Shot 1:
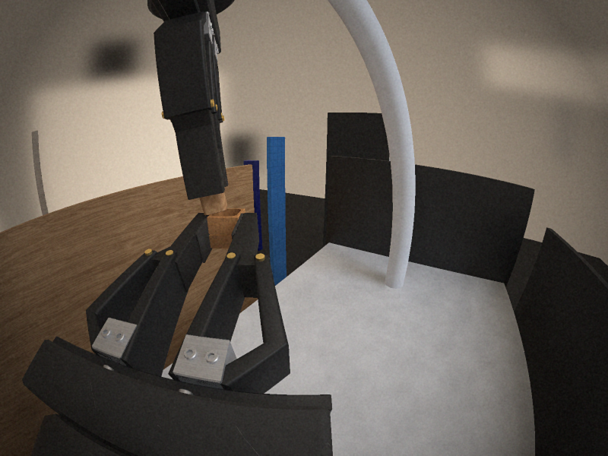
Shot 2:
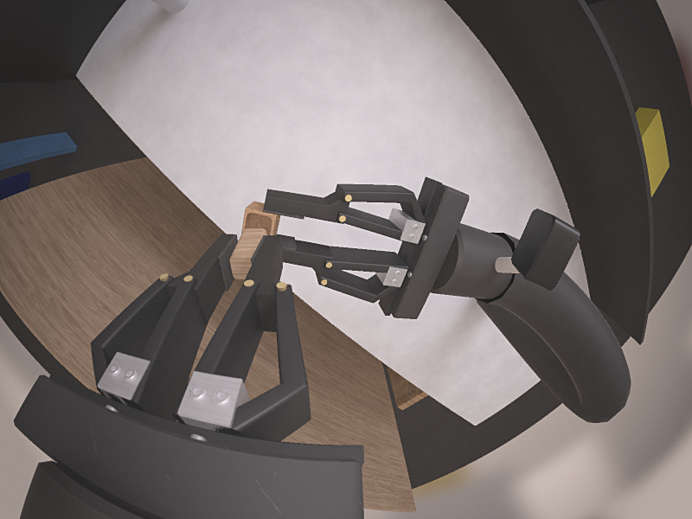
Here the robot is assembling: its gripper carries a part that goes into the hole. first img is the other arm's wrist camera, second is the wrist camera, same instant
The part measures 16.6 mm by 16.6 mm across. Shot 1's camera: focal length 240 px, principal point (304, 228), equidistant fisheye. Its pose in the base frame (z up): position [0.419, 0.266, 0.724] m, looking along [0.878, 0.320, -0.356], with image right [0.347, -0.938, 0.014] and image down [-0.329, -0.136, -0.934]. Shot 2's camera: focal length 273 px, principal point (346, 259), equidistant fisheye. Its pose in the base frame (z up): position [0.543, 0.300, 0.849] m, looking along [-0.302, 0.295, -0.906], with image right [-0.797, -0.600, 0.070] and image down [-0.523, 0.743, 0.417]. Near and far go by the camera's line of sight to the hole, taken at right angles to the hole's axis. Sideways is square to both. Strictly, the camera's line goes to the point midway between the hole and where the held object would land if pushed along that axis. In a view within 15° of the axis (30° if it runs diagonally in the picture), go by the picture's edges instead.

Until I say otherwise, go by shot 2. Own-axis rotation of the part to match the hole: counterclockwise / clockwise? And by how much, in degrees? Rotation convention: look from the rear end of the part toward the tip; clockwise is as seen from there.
clockwise, 12°

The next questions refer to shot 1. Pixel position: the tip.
(216, 210)

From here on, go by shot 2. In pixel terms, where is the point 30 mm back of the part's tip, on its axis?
(245, 264)

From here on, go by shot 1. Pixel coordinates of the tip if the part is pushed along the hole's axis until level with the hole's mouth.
(216, 212)

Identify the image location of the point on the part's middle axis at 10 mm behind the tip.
(212, 197)

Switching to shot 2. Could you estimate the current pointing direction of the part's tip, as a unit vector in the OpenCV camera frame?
[-0.07, -0.57, 0.82]

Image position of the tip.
(255, 238)

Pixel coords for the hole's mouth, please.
(257, 227)

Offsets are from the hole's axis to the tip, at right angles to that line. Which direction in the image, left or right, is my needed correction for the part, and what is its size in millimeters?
Right, 2.1 mm

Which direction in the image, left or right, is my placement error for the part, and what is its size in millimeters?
Left, 2.1 mm

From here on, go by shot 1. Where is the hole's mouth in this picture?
(226, 212)

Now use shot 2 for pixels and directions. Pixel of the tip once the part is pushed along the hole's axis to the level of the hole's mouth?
(256, 237)

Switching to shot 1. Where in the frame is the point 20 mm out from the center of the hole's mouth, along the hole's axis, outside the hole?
(224, 184)

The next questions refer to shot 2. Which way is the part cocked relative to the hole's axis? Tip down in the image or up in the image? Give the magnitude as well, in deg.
up, 11°

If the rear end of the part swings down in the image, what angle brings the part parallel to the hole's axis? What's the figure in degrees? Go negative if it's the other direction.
-11

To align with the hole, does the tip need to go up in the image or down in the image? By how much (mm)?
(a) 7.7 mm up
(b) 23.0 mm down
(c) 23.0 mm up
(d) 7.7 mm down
a

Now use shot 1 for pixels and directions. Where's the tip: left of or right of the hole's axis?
left

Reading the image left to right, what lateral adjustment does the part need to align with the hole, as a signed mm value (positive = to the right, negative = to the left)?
+7.5 mm
